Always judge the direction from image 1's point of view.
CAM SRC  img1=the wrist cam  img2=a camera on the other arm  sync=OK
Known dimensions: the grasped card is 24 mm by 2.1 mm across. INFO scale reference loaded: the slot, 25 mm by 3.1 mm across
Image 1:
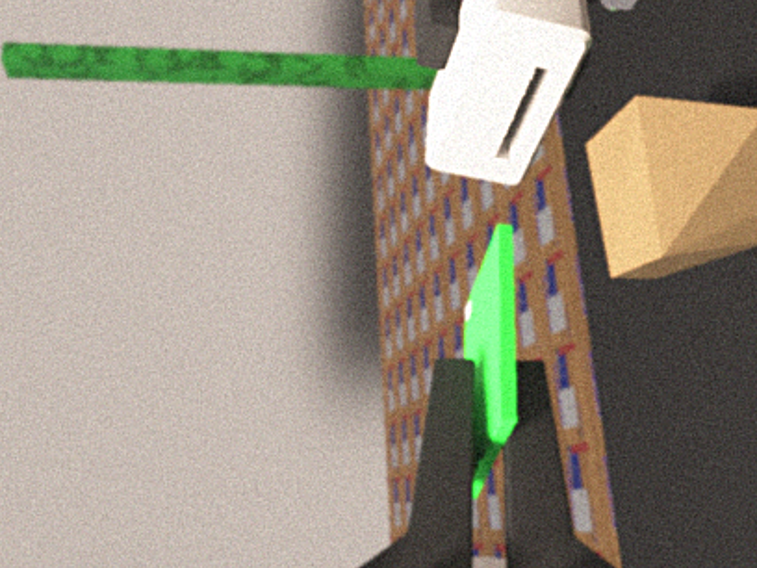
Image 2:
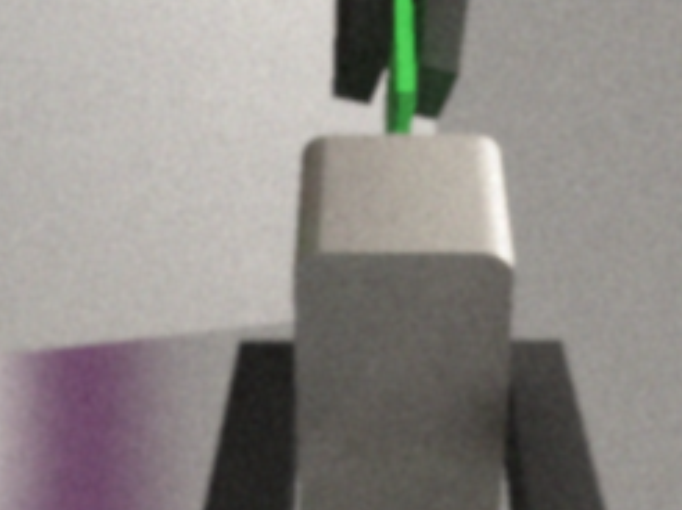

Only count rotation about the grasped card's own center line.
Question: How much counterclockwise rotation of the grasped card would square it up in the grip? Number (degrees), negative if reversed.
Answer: 12
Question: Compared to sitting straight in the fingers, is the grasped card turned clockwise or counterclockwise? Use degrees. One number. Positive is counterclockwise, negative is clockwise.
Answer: -12
